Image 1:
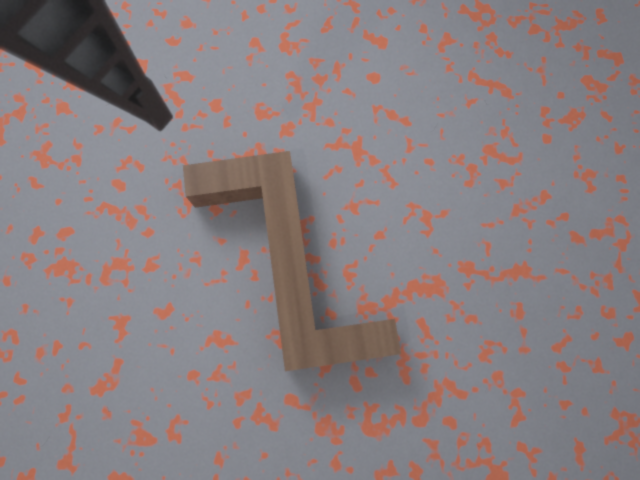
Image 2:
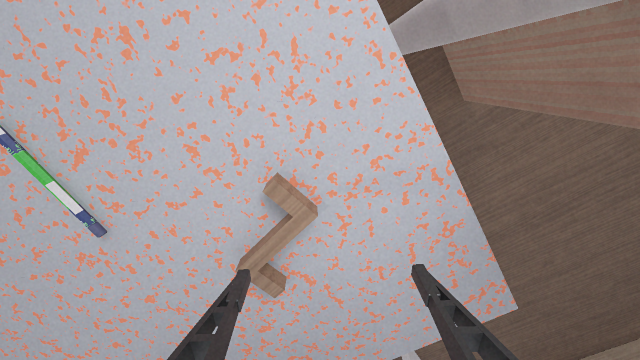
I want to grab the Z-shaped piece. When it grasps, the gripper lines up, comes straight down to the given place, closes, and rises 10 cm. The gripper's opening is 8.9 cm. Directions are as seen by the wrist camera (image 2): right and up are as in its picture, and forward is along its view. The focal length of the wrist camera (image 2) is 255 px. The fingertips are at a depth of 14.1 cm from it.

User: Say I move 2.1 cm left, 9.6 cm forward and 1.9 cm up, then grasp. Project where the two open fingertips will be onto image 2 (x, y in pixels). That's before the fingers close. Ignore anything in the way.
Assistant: (256, 216) and (351, 213)

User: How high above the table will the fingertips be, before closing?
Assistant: 0.7 cm

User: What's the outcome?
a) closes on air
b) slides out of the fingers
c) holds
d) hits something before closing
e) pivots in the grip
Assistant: c

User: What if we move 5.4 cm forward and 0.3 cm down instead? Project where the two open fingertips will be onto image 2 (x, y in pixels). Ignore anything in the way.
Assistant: (269, 252) and (386, 249)

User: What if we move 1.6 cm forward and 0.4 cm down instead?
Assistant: (257, 270) and (402, 266)
